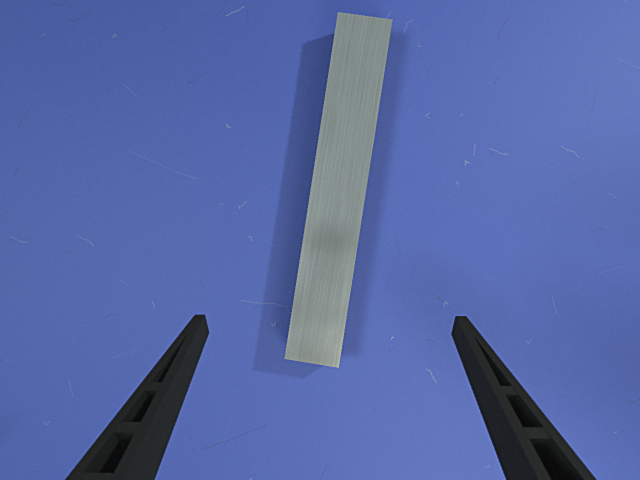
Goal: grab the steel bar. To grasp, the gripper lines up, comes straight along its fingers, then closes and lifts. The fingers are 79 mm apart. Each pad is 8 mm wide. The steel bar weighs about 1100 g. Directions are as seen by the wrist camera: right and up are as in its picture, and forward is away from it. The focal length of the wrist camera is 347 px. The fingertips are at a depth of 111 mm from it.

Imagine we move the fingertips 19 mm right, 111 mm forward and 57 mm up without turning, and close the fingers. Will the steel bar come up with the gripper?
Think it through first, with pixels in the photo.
Open fingertips: (293, 192) and (416, 192)
Their height above the table: 9 mm
Way in: clear.
The fingers overlap it by 15 mm from their tips.
Width at the pads: 34 mm
Once gripped, the pads press on it about 5° from head-on.
Weight: about 1100 g
Center of mass: (337, 192)
The pads can hold that.
Answer: Yes

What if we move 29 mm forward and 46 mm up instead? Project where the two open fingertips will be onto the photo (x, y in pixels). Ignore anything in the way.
(230, 193) and (425, 192)

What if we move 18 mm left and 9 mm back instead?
(135, 330) and (402, 332)

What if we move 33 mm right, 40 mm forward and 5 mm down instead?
(310, 312) and (492, 313)

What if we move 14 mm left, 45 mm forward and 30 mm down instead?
(208, 365) and (384, 367)

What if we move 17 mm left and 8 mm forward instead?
(165, 317) and (393, 319)

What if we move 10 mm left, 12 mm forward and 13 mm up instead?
(190, 278) and (411, 279)

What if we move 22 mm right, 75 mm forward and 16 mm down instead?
(292, 320) and (440, 321)

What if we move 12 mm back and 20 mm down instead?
(193, 402) and (469, 405)
